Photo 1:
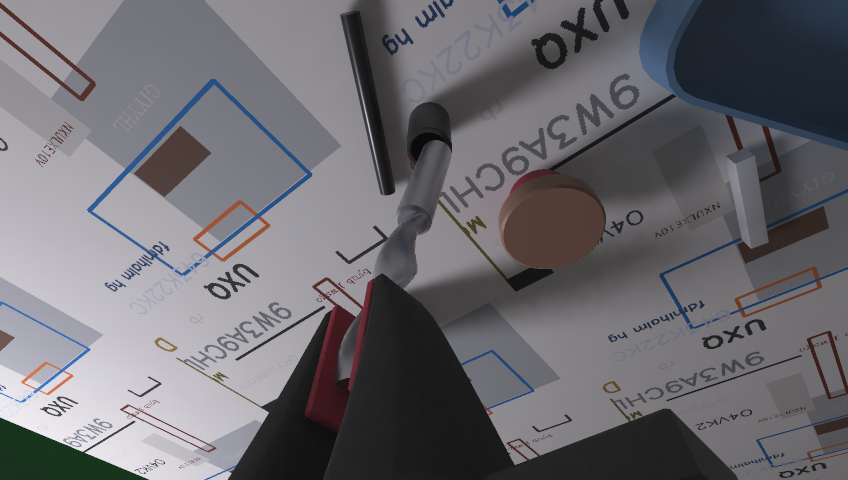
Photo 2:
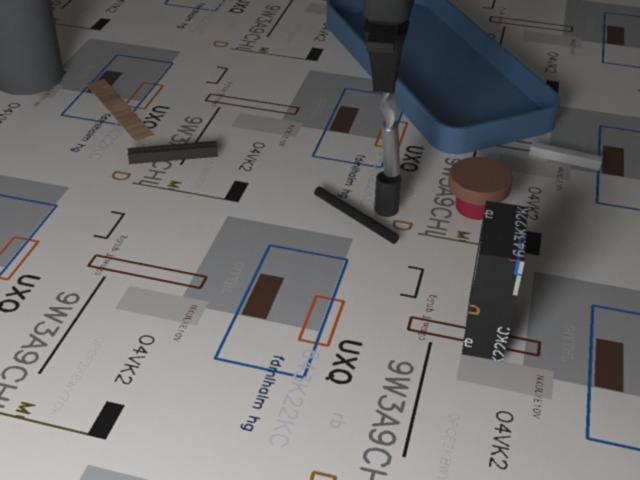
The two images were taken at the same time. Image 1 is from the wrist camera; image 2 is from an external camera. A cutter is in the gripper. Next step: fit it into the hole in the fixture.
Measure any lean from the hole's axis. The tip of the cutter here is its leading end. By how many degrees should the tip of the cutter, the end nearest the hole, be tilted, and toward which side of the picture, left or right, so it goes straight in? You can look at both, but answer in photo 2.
5° to the left
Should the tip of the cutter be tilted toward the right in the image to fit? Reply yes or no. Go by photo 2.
no
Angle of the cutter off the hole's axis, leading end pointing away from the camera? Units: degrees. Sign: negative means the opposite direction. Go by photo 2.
9
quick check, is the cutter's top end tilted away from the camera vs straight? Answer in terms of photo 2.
no
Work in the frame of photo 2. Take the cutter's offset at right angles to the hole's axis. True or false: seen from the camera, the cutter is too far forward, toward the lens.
False
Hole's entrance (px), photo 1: (428, 150)
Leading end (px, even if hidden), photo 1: (437, 152)
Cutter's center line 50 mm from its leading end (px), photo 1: (408, 234)
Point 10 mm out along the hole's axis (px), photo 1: (428, 161)
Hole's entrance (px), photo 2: (388, 177)
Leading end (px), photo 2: (392, 172)
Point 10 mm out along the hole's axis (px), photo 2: (389, 165)
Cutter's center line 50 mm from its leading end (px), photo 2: (389, 117)
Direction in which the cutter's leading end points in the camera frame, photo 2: [0.10, 0.65, 0.75]
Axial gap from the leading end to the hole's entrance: 2.7 mm
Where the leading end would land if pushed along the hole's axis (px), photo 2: (392, 175)
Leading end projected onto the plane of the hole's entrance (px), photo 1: (437, 149)
